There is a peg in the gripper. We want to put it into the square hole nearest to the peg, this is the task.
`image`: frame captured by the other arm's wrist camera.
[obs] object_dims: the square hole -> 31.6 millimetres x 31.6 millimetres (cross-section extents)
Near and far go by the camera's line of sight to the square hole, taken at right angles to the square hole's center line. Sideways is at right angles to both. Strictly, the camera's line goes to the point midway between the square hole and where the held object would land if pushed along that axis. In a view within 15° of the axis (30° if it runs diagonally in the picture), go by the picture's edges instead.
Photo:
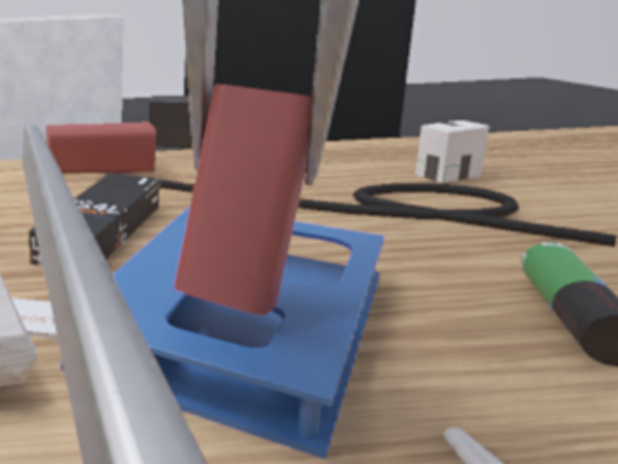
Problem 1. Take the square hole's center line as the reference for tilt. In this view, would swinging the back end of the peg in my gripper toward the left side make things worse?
No
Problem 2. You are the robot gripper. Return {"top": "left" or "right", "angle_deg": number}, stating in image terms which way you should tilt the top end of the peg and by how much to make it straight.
{"top": "left", "angle_deg": 7}
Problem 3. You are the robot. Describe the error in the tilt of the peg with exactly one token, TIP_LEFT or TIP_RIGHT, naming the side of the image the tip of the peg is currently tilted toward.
TIP_LEFT
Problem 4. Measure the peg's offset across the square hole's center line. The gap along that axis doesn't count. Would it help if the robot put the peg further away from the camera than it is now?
No
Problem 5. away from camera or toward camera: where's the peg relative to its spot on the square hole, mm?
away from camera, 3.7 mm
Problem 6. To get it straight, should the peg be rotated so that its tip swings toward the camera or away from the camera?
Away from the camera
